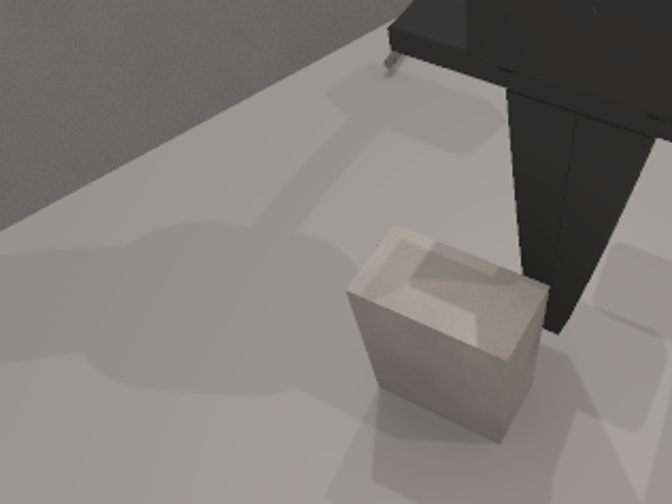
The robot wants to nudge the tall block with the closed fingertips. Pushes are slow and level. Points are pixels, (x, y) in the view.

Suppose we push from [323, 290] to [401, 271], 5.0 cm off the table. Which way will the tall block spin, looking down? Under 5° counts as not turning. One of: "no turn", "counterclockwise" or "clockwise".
clockwise
